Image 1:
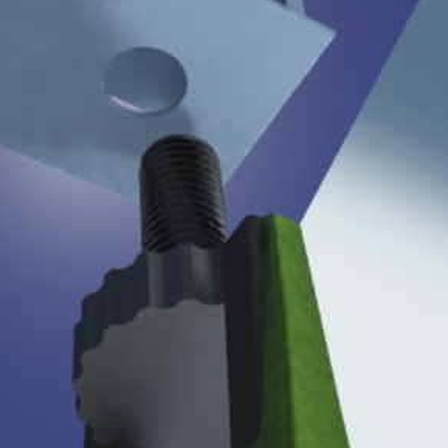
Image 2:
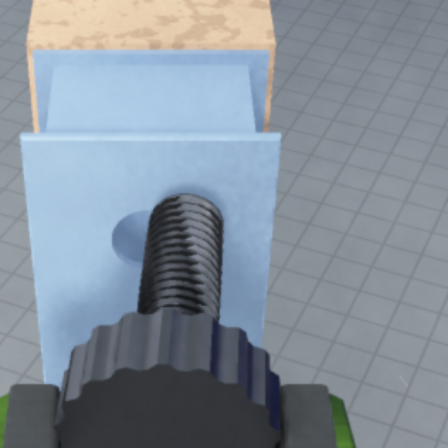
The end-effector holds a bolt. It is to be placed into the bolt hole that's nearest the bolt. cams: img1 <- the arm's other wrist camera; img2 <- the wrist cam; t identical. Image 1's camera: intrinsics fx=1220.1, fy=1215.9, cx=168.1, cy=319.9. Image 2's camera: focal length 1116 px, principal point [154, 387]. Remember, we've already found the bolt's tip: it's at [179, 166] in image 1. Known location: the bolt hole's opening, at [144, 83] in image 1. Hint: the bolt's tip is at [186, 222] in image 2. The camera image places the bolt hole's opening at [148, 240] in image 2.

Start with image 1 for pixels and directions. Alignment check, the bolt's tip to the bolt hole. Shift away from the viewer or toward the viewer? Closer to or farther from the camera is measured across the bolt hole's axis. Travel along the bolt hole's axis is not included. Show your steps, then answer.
Image 1: tip at [179, 166], bolt hole at [144, 83]
Image 2: tip at [186, 222], bolt hole at [148, 240]
Let g be the gap along the axis, d the offset away from image 1's camera, and s the offset to the right in image 1
s ≈ 5.1 mm
In image 1 it looks 11.7 mm out along the axis: 0.57 g + 0.82 d - 0.02 s = 11.7
In image 2 it looks -2.7 mm out along the axis: 0.61 g - 0.38 d - 0.69 s = -2.7
Solving: g = 7.2 mm, d = 9.4 mm
=> toward
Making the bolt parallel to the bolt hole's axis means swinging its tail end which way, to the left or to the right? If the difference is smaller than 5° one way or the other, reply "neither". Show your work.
Tip at [179, 166]
30 mm back along its center line: [189, 301]
If it were straight, that would be at [181, 312]
The difference has a component of 8.1 px to the right
At about 7.89 px/mm, that's 8.1 / 7.89 = 1.0 mm
Its tail end leans asin(1.0 / 30) = 2° that way, so its tip points to the left
=> neither
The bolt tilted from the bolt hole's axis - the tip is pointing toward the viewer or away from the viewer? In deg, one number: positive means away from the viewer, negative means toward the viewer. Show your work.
Tip at [179, 166]
30 mm back along its center line: [189, 301]
If it were straight, that would be at [181, 312]
The difference has a component of 10.8 px toward the viewer
At about 5.58 px/mm, that's 10.8 / 5.58 = 1.9 mm
Its tail end leans asin(1.9 / 30) = 4° that way, so its tip points away from the viewer
=> 4
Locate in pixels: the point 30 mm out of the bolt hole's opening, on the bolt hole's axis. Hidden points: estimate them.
[141, 220]
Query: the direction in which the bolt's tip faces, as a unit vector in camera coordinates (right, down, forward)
[-0.03, -0.67, 0.75]
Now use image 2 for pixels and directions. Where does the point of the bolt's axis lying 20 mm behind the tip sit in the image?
[178, 308]
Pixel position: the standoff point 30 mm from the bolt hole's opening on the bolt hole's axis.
[147, 367]
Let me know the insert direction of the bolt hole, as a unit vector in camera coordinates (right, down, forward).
[0.00, -0.71, 0.70]
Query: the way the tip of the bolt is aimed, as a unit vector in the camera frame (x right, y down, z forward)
[0.07, -0.71, 0.70]
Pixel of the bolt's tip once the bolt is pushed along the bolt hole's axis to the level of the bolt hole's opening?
[185, 195]
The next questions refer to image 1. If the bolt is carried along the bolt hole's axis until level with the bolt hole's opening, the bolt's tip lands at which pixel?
[179, 136]
